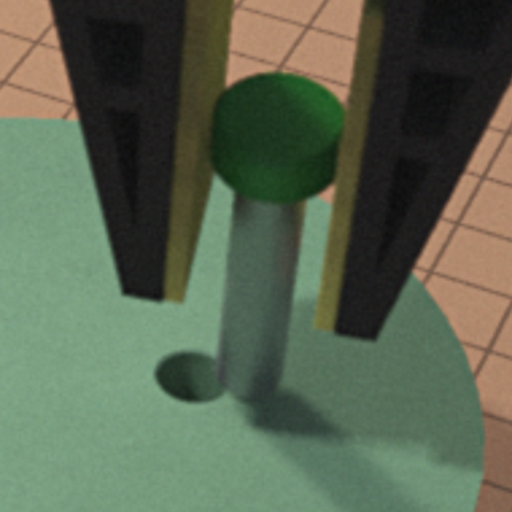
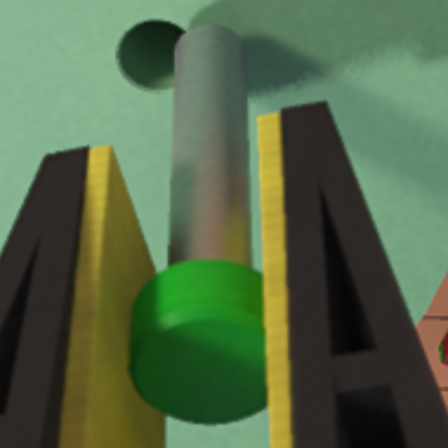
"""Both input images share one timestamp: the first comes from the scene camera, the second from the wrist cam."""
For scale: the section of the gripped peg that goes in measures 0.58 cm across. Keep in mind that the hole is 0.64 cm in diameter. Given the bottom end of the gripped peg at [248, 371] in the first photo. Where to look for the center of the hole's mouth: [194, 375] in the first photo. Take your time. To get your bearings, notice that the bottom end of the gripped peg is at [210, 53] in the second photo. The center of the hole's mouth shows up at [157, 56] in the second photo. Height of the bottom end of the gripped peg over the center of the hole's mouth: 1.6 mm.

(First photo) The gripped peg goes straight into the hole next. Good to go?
Not yet. Tilt the gripped peg's back end 10° away from the camera, pivoting on its tip. Move the gripped peg 4.6 mm left. Then guide it straight in.
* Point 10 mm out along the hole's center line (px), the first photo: [203, 288]
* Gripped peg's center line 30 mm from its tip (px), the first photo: [278, 132]
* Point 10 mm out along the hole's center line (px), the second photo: [146, 120]
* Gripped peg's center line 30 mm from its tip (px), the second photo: [210, 348]
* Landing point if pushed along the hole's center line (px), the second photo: [211, 44]
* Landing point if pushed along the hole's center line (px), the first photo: [247, 384]
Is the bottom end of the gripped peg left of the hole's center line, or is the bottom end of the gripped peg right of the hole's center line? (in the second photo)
Right
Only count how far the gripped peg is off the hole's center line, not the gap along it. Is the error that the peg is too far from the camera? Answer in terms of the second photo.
No
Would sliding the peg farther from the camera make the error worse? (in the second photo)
No
